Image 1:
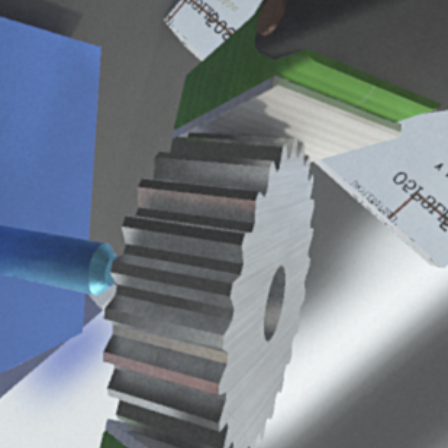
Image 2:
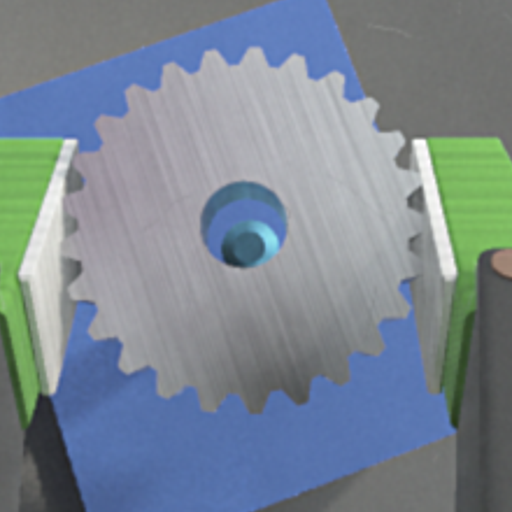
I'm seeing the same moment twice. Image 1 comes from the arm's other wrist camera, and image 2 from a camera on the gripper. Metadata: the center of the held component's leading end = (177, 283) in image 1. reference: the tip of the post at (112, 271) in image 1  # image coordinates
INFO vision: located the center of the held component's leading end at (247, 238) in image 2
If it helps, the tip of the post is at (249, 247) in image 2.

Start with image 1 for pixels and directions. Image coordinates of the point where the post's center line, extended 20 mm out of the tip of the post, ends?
(239, 296)

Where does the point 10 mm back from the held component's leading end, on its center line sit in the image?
(245, 297)

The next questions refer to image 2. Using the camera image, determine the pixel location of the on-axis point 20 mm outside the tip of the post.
(244, 229)

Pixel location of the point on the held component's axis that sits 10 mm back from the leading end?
(244, 228)

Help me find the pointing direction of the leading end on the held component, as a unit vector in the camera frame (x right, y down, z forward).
[-0.01, 0.20, 0.98]

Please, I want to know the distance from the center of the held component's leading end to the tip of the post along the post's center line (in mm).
10.7

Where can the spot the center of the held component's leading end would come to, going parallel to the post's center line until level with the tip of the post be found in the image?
(249, 247)

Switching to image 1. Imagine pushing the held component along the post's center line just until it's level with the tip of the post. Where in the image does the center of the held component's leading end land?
(112, 271)
